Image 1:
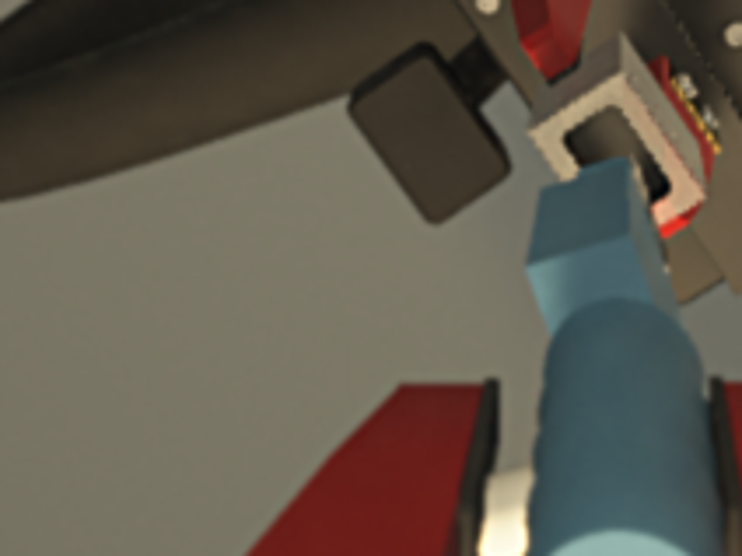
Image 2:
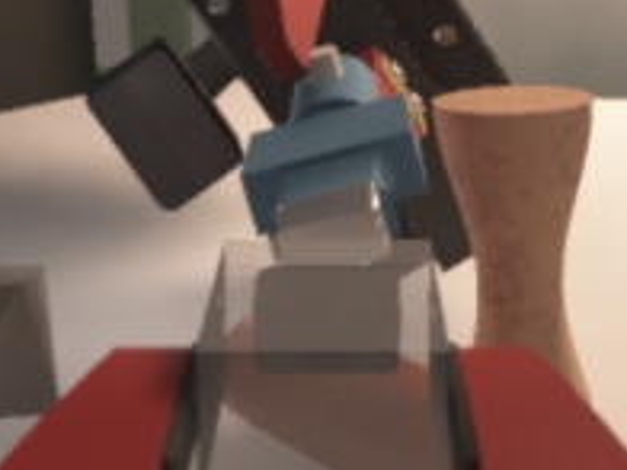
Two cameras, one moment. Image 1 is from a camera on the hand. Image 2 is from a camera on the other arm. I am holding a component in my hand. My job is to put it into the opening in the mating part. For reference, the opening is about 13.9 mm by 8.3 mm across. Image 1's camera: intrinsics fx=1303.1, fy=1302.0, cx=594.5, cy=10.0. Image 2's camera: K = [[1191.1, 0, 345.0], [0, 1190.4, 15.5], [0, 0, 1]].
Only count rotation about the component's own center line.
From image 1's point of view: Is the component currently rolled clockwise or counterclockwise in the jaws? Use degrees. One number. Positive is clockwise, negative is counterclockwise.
-18

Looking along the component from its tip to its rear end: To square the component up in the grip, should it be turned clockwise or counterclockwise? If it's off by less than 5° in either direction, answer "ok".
counterclockwise

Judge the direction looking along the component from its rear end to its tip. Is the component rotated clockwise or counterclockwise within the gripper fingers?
counterclockwise
